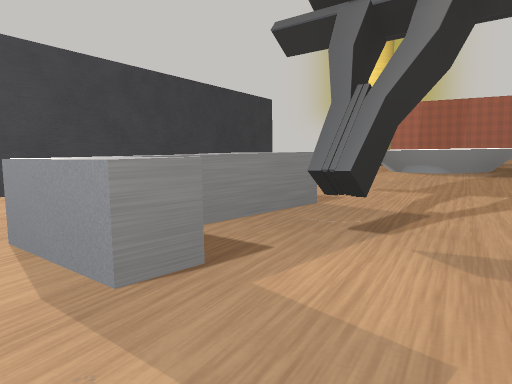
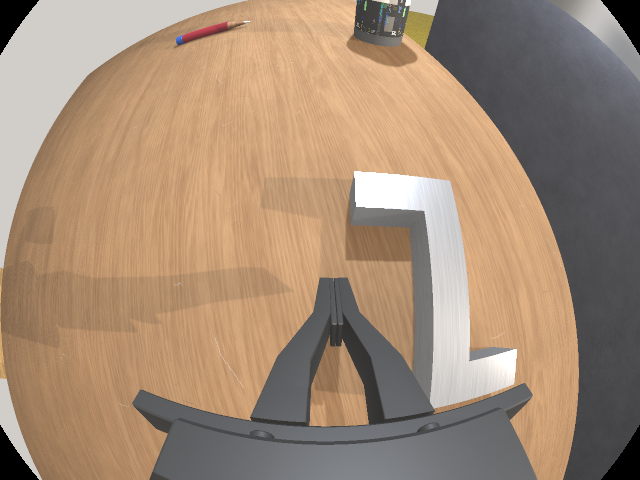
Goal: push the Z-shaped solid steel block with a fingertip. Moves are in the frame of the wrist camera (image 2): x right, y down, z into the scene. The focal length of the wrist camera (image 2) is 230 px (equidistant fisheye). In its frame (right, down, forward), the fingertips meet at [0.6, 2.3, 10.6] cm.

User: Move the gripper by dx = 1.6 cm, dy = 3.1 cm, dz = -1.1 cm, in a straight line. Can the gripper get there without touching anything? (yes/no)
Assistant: yes

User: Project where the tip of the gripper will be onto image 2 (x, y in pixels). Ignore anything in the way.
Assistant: [368, 356]

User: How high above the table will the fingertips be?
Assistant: 1.5 cm
